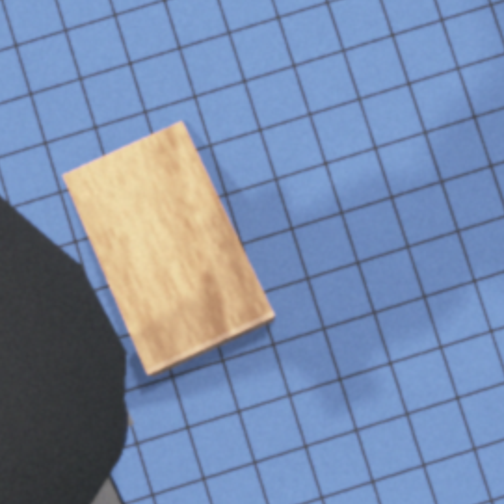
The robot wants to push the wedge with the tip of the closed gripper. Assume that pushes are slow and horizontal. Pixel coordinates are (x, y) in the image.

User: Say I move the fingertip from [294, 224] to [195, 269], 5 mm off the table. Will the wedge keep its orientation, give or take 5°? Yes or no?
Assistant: Yes
